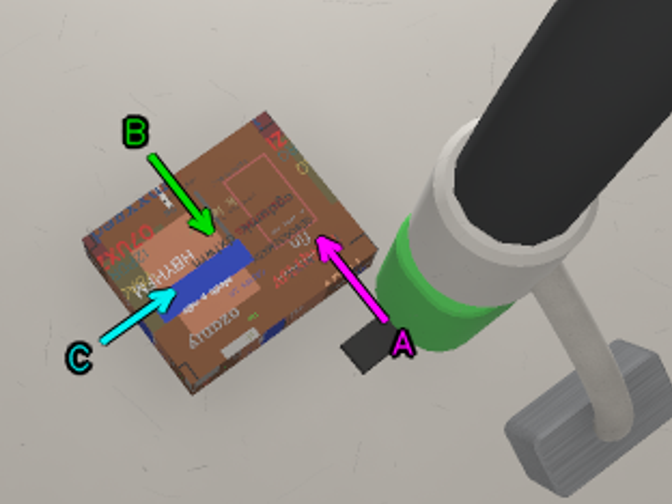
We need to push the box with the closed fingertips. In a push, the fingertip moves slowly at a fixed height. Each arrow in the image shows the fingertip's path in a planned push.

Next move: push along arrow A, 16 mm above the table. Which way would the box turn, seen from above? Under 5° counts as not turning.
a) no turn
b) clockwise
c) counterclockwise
c
